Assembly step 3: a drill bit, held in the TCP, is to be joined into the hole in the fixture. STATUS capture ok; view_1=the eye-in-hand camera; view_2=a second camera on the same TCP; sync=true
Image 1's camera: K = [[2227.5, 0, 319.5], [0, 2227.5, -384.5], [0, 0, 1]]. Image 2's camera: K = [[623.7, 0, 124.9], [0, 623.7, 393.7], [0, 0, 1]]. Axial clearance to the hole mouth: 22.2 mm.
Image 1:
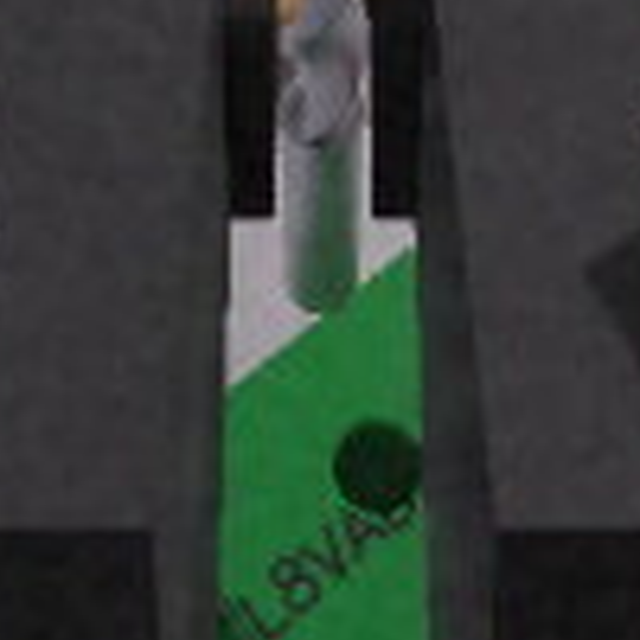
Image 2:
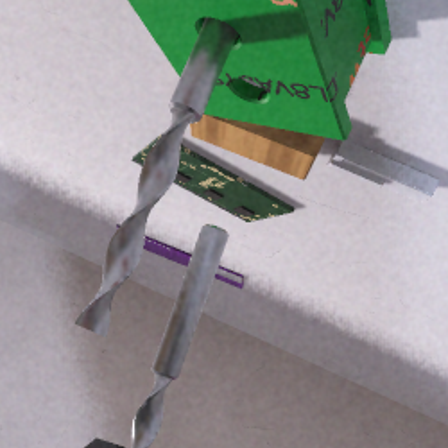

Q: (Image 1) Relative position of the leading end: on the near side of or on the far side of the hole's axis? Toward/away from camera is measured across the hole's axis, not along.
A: Far side

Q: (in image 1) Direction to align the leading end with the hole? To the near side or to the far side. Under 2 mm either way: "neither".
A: Near side

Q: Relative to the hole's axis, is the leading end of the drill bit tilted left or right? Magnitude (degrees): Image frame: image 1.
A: Right, 4 degrees

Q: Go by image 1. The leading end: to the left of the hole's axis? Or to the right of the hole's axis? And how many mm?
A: Left, 7.6 mm

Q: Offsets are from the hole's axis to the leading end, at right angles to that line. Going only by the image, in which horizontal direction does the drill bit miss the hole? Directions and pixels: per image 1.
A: Leftward

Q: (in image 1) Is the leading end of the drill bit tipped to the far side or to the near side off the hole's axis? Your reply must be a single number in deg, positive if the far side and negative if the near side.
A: 1
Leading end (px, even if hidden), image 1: (321, 280)
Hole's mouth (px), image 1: (376, 468)
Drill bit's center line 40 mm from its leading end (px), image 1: (322, 28)
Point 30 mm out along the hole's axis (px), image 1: (418, 335)
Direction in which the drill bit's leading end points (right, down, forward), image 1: [0.00, 0.61, 0.79]
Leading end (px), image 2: (216, 228)
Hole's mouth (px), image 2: (248, 91)
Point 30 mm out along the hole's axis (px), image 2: (178, 250)
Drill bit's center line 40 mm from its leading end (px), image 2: (146, 426)
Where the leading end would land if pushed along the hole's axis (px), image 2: (264, 118)
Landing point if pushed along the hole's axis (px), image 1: (300, 382)
